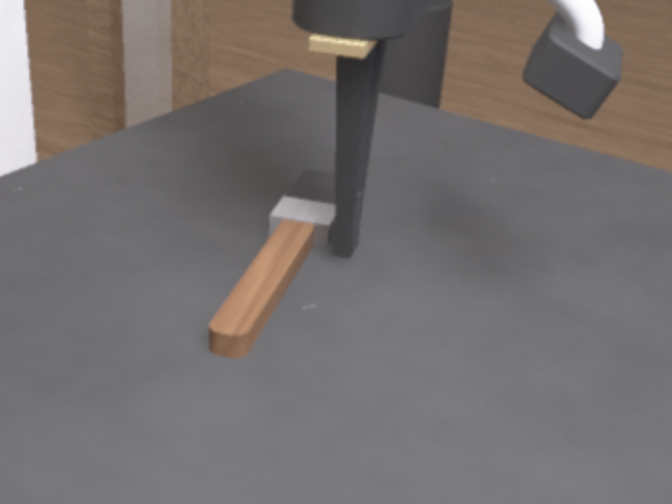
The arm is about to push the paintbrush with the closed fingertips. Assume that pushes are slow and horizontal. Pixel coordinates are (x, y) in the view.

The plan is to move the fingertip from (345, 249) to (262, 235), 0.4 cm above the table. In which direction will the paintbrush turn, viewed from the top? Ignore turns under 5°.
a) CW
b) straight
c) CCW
c
